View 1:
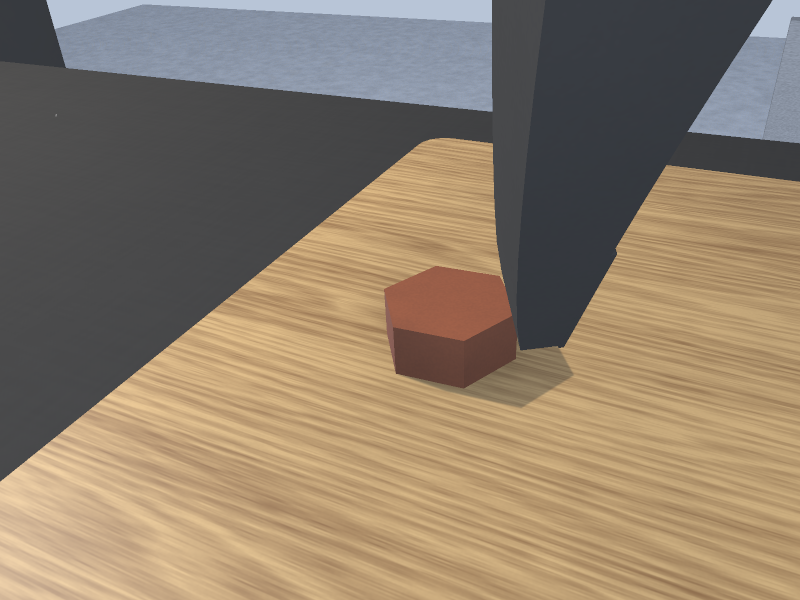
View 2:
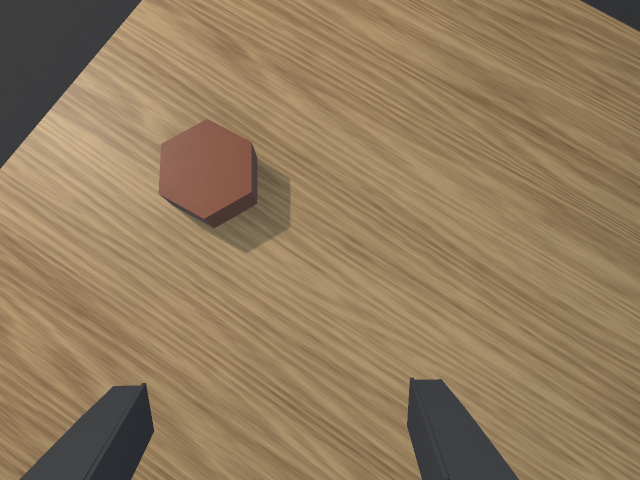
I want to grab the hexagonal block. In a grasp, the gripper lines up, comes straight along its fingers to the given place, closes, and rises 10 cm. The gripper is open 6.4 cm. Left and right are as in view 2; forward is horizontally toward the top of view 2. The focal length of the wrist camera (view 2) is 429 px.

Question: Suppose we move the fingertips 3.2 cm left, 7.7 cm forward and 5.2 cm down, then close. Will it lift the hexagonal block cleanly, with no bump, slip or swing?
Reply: Yes.

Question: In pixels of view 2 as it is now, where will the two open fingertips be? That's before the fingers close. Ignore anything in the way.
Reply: (135, 180) and (293, 178)

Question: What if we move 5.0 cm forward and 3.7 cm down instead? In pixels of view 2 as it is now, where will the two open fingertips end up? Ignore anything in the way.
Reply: (201, 239) and (381, 236)

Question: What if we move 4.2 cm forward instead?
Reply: (162, 241) and (401, 236)
